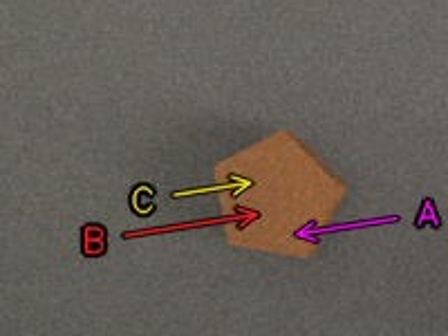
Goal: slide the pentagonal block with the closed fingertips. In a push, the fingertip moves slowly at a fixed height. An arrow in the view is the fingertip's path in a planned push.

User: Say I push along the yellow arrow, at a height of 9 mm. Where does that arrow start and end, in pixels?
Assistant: From (173, 195) to (250, 182)

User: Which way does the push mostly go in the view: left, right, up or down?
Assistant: right

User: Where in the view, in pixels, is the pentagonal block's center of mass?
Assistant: (279, 197)

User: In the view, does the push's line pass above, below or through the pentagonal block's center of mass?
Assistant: Above it

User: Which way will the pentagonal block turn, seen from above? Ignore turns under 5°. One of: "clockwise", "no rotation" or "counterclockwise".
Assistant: clockwise
